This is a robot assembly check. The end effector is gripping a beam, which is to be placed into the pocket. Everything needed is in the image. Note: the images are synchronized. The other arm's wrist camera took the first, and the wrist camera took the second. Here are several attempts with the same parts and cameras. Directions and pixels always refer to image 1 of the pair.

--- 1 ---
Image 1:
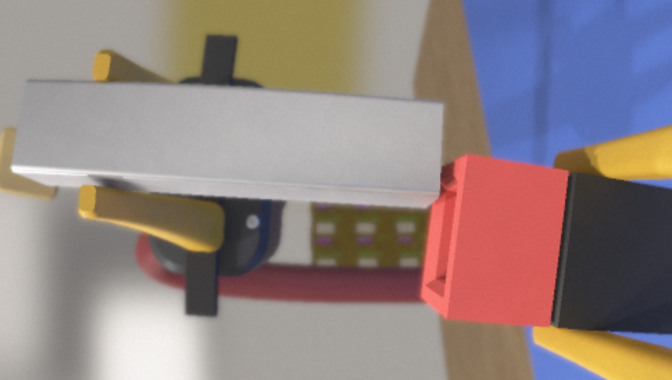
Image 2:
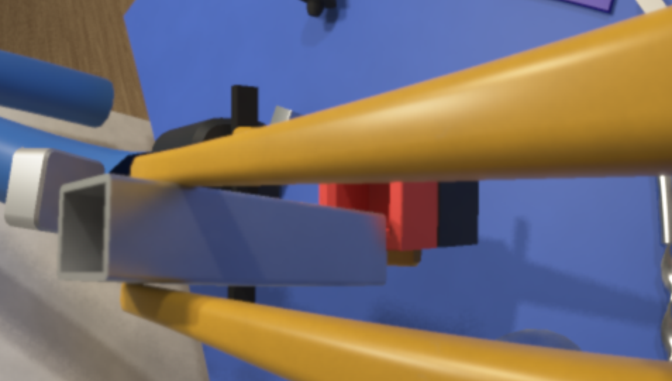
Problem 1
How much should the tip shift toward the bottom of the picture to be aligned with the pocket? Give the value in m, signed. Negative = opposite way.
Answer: 0.0160
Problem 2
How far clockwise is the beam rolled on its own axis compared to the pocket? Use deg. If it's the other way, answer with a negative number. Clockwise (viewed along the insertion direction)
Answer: -6
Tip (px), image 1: (433, 157)

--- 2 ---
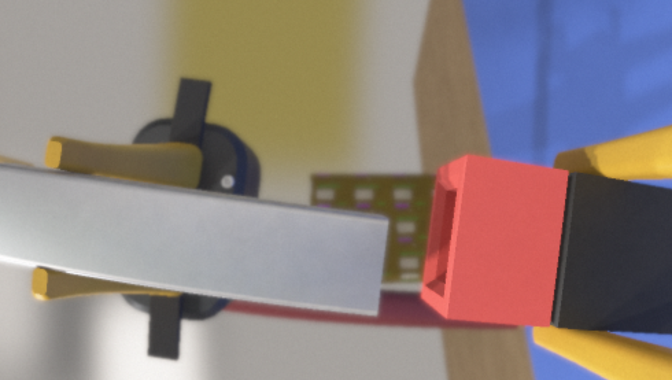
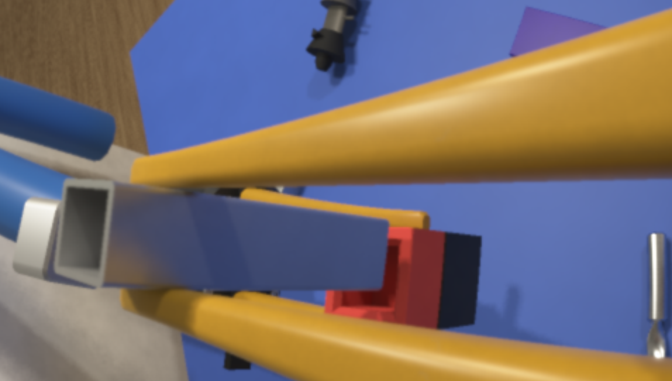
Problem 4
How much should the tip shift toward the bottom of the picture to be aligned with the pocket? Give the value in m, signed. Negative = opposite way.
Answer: -0.0076
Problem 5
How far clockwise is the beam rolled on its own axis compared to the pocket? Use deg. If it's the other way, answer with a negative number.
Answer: 3
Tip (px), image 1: (379, 262)

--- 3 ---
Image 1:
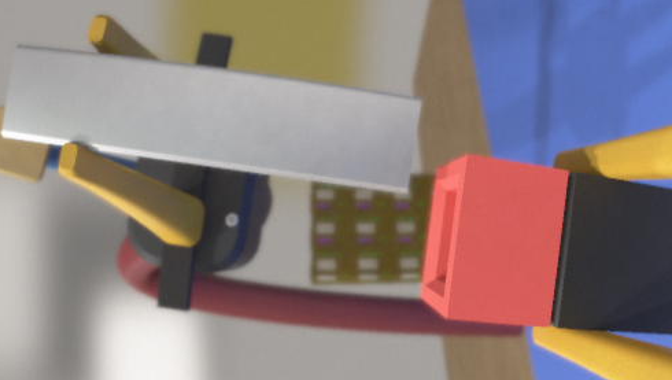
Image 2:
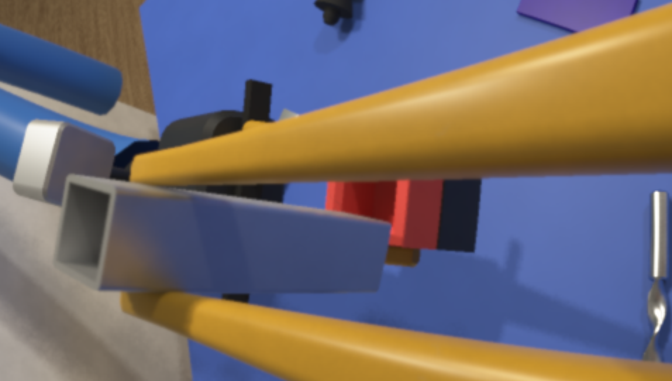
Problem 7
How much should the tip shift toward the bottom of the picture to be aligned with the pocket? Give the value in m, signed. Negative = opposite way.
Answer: 0.0177
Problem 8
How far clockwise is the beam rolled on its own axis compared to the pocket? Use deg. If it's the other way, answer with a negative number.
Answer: 6
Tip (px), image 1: (409, 146)
